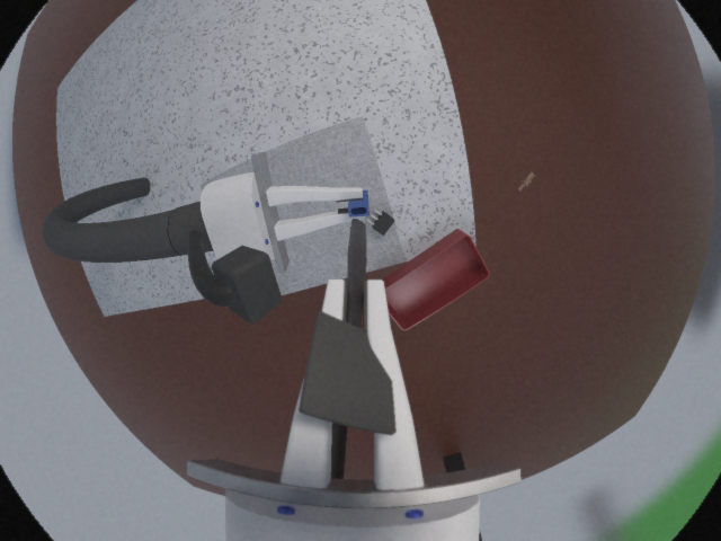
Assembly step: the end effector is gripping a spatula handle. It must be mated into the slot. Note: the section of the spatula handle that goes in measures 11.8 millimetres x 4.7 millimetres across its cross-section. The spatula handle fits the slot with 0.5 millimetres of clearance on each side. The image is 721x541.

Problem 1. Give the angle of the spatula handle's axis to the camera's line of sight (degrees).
21°
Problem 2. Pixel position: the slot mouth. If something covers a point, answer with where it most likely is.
(358, 211)
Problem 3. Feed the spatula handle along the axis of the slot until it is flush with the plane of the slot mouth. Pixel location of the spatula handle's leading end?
(359, 214)
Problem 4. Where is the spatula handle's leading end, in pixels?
(358, 221)
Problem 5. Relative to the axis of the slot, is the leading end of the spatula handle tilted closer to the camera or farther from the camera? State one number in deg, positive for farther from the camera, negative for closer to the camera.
0
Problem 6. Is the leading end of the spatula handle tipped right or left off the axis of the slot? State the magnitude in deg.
0°
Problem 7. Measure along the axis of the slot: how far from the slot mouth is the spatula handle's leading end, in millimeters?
Can't tell exactly from this far: probably 7 to 29 mm. A closer look would settle it.
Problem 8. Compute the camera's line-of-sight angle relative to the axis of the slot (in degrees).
19°
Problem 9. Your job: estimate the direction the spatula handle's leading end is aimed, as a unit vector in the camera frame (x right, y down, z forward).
[0.00, -0.52, 0.85]
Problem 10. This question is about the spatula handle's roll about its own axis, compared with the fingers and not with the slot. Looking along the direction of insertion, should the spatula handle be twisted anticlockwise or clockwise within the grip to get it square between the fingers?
anticlockwise
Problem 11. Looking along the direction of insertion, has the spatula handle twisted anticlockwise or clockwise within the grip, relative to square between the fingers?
clockwise
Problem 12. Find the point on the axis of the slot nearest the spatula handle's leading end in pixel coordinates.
(358, 218)
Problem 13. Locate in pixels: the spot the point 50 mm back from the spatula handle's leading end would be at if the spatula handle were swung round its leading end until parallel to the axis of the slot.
(357, 254)
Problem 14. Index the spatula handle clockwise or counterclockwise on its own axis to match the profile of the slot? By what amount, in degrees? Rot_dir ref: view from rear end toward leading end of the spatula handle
counterclockwise, 36°
